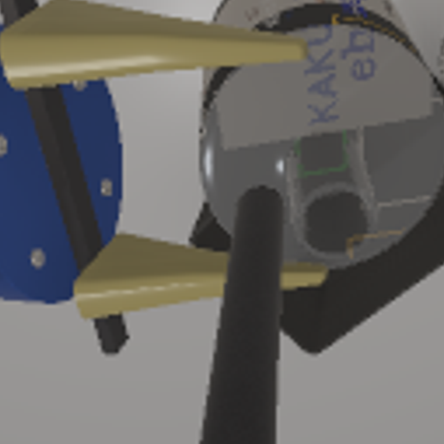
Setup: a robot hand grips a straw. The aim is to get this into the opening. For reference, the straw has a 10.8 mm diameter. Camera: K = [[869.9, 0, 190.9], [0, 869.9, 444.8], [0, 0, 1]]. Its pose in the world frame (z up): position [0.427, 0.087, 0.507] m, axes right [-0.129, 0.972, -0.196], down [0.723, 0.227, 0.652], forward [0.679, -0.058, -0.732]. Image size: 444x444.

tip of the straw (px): [260, 209]
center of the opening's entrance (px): [336, 223]
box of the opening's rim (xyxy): [301, 190, 370, 254]
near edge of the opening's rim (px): [332, 191]
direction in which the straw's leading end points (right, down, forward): [0.10, -0.59, 0.80]
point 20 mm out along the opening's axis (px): [345, 266]
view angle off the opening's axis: 28°
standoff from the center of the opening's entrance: 3.4 mm
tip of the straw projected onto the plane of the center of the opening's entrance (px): [259, 202]
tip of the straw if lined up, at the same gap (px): [337, 230]

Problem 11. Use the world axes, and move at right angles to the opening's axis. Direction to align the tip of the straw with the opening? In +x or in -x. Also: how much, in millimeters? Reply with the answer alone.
2.5 mm +x

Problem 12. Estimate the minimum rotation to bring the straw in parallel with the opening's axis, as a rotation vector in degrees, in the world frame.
[-5, 4, -1]

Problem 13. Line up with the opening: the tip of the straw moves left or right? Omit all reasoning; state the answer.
right

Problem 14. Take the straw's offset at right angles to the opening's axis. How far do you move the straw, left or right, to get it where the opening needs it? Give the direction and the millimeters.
16.5 mm right

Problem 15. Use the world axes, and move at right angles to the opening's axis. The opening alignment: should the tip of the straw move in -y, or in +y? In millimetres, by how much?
18.2 mm +y

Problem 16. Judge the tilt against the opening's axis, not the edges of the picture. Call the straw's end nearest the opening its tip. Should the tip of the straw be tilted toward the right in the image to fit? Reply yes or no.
no

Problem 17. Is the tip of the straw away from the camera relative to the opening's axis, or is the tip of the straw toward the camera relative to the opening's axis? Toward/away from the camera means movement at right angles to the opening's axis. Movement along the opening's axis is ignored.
toward

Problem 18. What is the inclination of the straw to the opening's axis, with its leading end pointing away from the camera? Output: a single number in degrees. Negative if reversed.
6

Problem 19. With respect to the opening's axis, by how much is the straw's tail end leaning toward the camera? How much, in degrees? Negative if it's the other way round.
6
